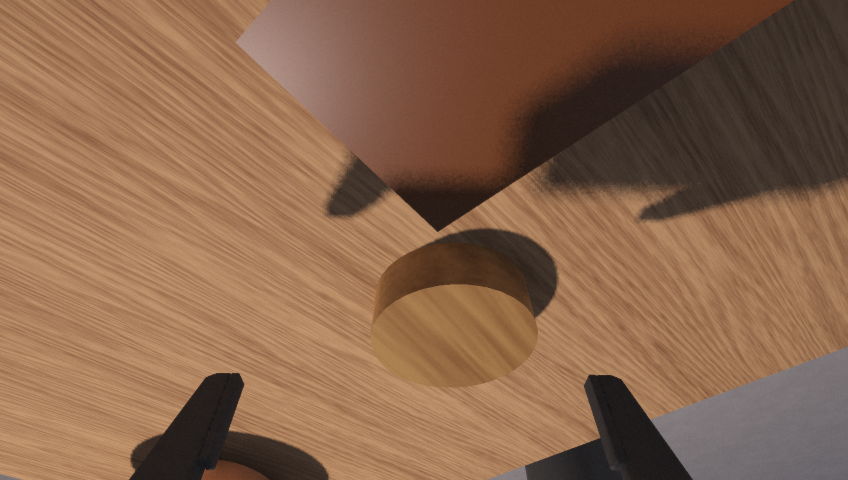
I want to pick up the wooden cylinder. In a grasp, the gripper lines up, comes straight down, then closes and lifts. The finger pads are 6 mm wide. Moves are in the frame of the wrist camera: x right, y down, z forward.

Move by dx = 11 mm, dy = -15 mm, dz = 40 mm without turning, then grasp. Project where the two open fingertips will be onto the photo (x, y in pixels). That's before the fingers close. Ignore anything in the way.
(317, 303) and (575, 305)

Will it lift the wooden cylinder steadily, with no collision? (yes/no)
yes
